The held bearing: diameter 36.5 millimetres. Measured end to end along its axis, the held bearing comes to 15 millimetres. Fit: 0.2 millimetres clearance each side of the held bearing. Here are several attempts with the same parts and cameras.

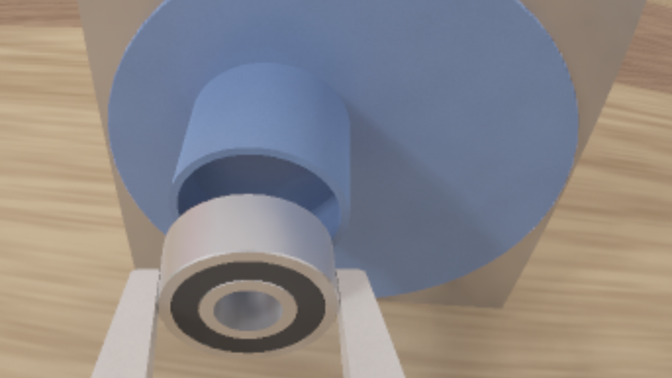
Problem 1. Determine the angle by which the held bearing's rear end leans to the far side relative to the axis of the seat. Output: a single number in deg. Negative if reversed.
-5
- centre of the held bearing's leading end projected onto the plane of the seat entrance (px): [253, 219]

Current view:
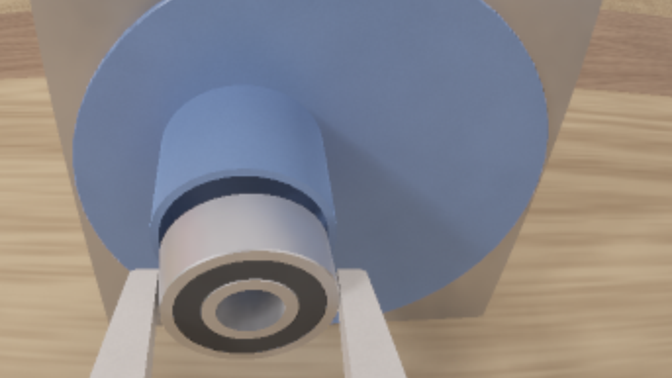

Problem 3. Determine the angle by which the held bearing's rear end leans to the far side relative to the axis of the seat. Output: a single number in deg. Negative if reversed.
0
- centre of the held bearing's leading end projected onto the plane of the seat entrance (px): [244, 246]

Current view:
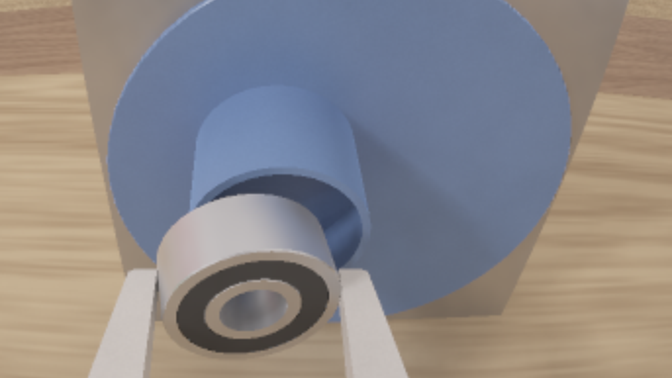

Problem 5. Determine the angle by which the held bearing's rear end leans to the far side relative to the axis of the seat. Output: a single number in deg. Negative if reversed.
1
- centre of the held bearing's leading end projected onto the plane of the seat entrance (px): [241, 237]

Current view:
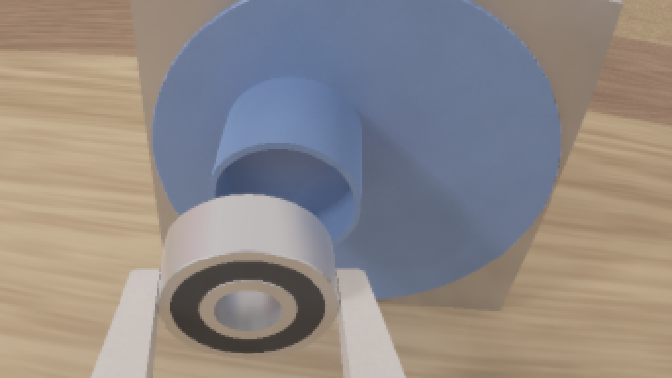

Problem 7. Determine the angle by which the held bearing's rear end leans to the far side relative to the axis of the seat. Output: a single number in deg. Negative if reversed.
-1
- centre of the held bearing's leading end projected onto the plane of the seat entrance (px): [265, 166]
